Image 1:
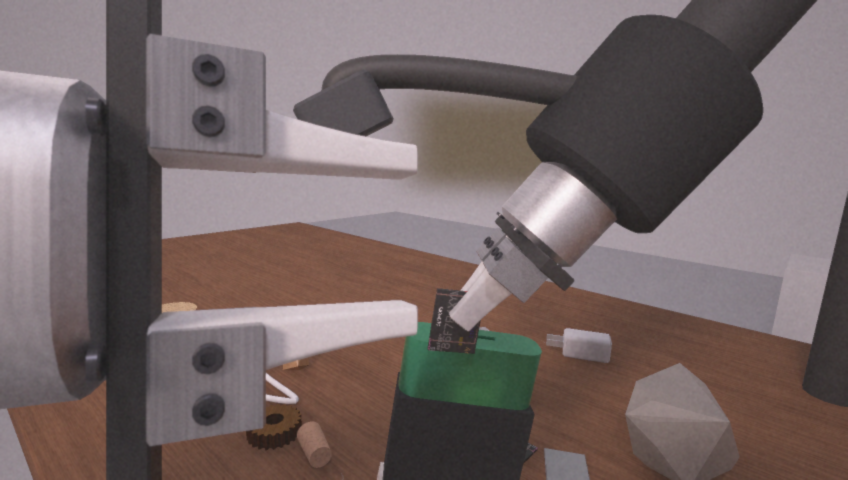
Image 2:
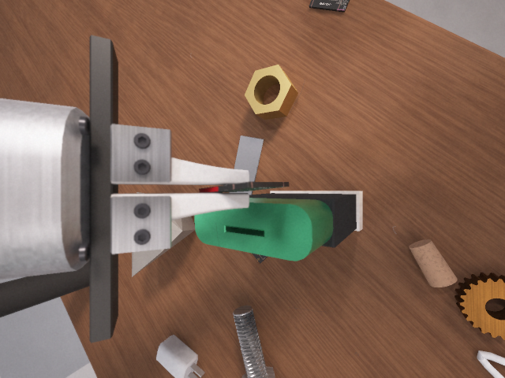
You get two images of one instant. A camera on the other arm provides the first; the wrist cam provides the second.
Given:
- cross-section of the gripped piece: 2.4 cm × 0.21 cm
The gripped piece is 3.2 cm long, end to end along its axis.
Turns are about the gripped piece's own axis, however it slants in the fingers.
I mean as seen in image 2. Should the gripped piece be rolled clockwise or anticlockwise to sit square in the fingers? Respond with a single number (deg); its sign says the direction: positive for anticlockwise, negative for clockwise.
-6
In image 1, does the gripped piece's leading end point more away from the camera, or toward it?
Away
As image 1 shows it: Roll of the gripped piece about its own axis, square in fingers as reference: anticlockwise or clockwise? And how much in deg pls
6° anticlockwise
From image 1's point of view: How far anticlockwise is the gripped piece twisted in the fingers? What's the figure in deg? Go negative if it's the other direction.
+6
